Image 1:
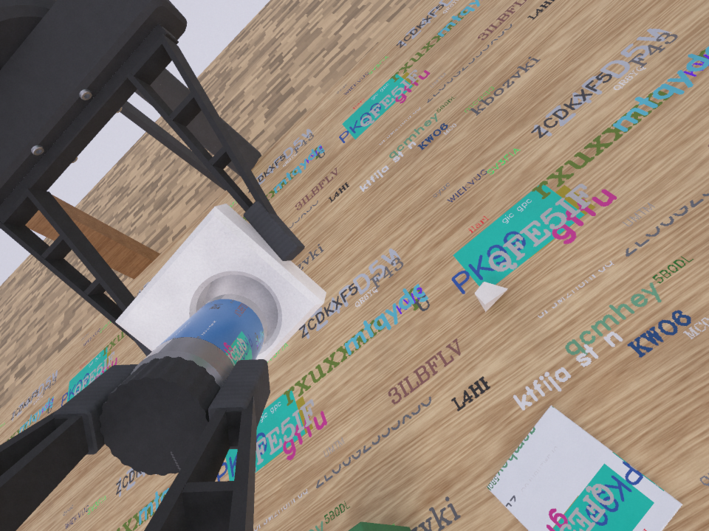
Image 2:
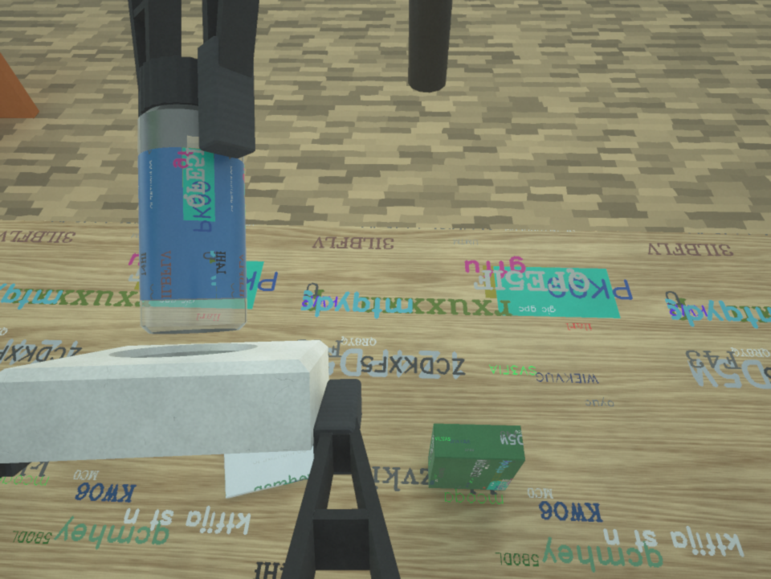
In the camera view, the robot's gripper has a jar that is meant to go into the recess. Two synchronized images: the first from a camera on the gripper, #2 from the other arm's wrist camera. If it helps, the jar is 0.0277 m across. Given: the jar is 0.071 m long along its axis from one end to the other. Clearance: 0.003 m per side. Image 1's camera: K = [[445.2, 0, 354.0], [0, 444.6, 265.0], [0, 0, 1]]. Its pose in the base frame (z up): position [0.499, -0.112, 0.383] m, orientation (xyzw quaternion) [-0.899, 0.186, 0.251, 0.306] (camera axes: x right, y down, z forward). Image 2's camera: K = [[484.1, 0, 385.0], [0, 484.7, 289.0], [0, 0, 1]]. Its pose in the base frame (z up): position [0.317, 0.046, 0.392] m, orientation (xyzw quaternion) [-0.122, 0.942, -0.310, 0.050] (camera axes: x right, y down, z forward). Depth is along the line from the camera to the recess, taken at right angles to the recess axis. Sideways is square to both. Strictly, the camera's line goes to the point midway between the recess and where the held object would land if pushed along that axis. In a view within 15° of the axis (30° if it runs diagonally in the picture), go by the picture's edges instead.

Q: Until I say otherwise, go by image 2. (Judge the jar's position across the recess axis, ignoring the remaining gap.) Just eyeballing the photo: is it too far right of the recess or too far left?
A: It's too far right.

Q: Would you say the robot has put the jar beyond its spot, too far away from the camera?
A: Yes

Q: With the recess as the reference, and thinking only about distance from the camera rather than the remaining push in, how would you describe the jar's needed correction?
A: Closer to the camera
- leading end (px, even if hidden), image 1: (233, 326)
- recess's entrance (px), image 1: (235, 316)
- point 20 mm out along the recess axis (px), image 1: (221, 333)
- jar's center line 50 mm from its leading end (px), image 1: (186, 386)
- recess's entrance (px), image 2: (187, 349)
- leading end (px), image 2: (195, 331)
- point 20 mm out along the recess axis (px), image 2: (186, 276)
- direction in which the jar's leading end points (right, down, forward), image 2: [0.03, 1.00, -0.03]
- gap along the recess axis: 4.9 mm
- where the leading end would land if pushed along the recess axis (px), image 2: (196, 348)
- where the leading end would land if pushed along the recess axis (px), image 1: (236, 322)
